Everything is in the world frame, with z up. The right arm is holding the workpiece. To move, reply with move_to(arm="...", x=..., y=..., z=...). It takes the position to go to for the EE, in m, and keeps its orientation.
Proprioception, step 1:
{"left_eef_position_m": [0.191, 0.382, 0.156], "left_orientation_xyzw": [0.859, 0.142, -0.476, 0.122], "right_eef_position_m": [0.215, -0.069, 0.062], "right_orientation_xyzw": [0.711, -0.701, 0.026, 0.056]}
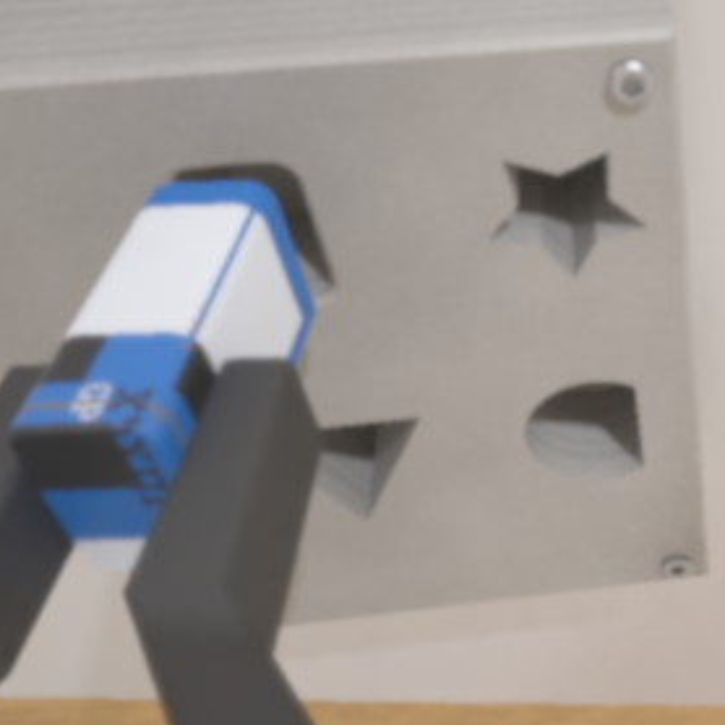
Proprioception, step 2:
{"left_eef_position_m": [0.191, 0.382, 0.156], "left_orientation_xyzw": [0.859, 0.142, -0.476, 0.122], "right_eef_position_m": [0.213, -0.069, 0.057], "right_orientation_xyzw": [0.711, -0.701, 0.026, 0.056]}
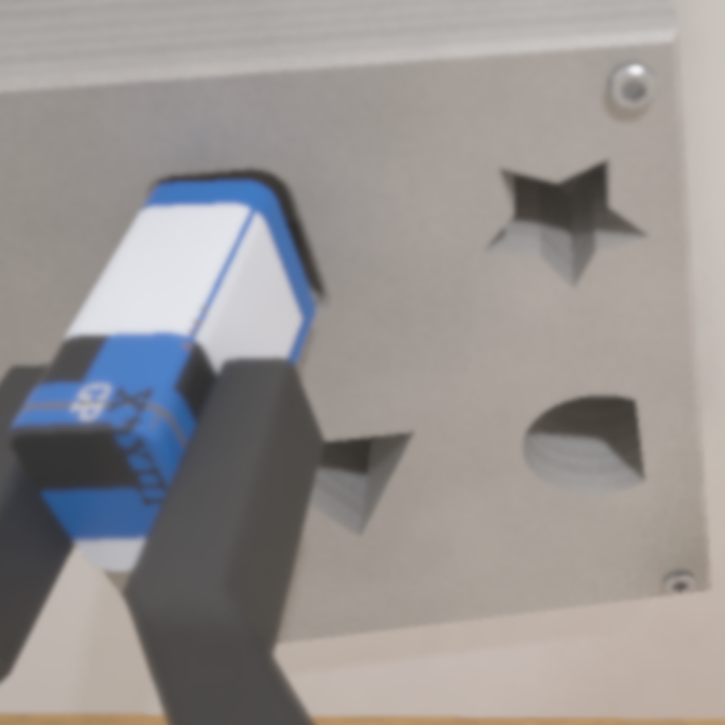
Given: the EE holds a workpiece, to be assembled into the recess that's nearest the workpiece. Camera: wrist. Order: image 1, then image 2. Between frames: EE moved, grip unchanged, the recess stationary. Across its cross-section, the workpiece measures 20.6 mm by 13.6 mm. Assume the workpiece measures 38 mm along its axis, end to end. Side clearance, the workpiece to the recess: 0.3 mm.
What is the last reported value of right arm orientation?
[0.711, -0.701, 0.026, 0.056]
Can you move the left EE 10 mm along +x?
move_to(arm="left", x=0.201, y=0.382, z=0.156)
